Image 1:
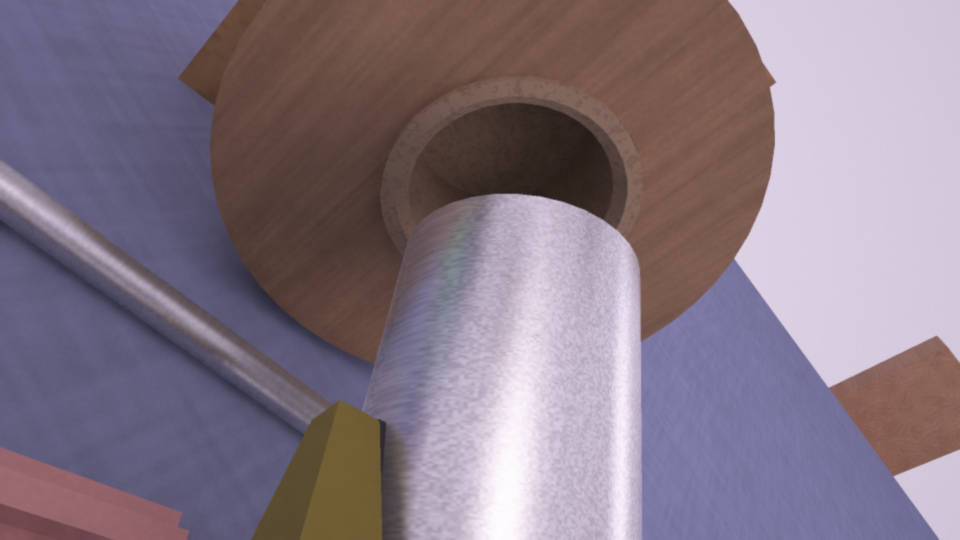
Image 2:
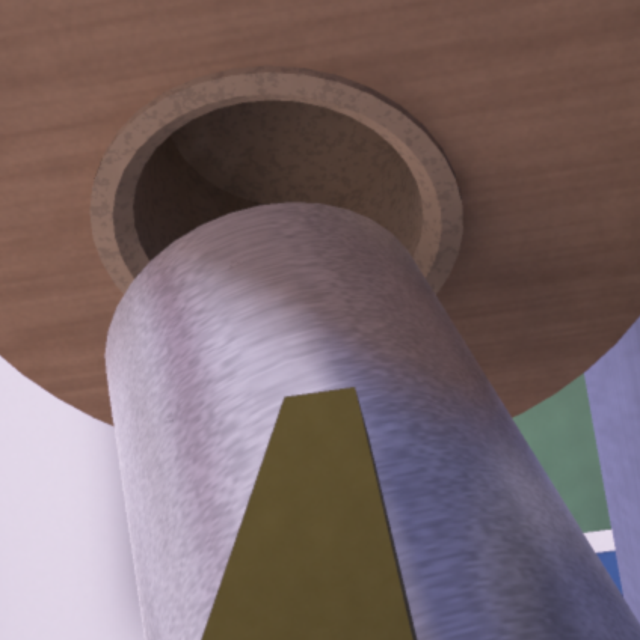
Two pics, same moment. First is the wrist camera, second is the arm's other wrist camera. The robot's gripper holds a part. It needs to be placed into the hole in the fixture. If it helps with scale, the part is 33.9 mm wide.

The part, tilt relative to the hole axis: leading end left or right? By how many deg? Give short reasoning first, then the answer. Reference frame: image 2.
Leading end at [273, 342]
10 mm back along its center line: [297, 407]
If it were straight, that would be at [269, 417]
The difference has a component of 27.6 px right
At about 10.46 px/mm, that's 27.6 / 10.46 = 2.6 mm
Its tail end leans asin(2.6 / 10) = 15° that way, so its leading end points left
Answer: left, 15°
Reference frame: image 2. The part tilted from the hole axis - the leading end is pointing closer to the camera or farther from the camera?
farther
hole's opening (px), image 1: [511, 204]
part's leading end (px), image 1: [520, 274]
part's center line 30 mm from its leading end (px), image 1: [493, 479]
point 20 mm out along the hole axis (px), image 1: [522, 284]
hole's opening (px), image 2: [279, 233]
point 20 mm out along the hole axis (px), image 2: [271, 358]
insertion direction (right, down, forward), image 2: [-0.04, -0.64, 0.77]
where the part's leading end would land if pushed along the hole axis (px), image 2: [280, 233]
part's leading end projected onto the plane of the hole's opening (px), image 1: [511, 204]
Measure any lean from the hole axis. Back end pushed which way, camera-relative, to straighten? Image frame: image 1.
Toward the camera.
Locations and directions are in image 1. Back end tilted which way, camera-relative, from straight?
Away from the camera.
